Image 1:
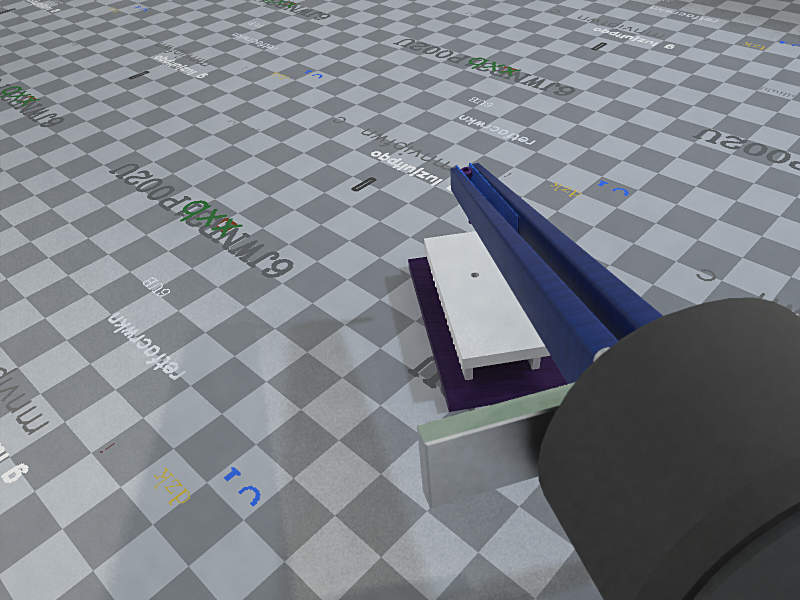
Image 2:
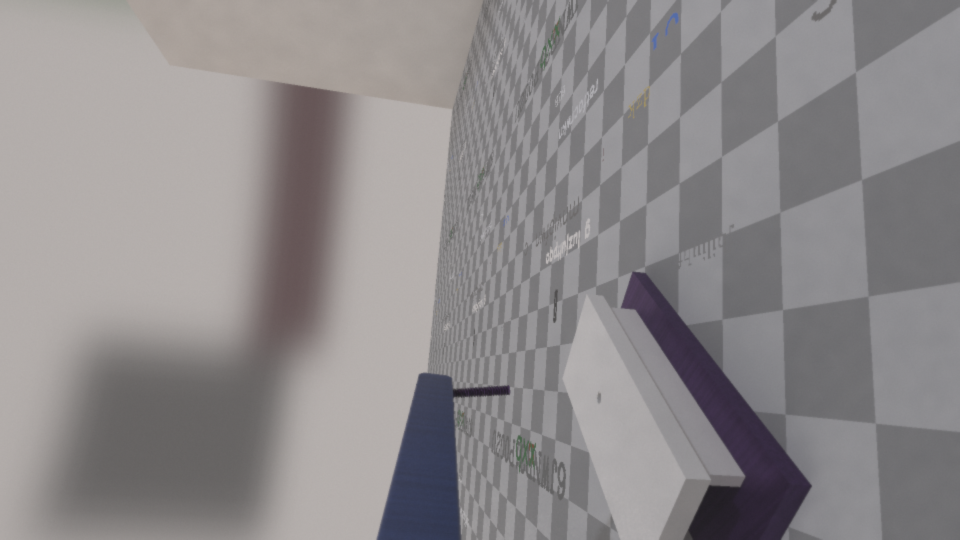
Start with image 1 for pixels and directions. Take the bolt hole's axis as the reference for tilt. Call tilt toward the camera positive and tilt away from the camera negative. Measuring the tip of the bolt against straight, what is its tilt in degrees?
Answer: -4°
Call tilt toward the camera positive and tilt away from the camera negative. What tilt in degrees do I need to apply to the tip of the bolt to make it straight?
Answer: +4°
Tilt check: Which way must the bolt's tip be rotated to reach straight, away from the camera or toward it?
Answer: The tip must be rotated 4° toward the camera.
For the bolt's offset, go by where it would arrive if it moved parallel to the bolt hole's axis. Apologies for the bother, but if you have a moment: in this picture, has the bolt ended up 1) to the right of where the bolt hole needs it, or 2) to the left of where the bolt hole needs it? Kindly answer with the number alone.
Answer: 2
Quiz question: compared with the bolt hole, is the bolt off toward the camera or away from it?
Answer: Away from it
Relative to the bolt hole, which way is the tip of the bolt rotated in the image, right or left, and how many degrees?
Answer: Right, 6 degrees
